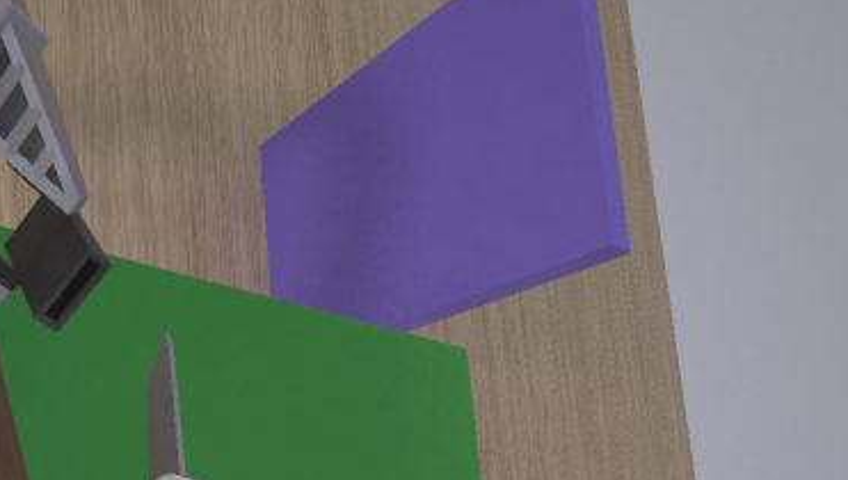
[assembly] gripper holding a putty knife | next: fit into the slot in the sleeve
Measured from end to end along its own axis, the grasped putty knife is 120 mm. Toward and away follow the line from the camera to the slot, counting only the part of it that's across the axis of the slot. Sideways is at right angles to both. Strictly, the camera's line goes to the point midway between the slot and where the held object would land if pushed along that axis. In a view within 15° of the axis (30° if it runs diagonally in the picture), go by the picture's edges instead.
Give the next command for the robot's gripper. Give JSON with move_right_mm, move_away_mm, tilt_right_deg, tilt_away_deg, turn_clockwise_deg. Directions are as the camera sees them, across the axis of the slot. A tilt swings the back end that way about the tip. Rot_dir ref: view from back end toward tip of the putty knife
{"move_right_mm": -10.8, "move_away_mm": -23.7, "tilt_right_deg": 13, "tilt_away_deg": 14, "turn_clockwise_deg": 22}
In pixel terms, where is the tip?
(158, 352)
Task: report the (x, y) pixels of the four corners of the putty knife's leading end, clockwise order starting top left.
(165, 332), (168, 333), (151, 372), (149, 371)
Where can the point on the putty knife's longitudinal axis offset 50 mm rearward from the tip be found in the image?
(165, 473)
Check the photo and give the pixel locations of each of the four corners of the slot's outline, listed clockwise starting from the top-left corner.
(90, 259), (101, 267), (56, 323), (45, 316)
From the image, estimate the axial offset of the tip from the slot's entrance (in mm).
4.9 mm
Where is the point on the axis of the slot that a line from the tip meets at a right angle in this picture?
(78, 302)
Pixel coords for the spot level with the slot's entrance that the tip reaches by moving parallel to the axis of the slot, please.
(152, 342)
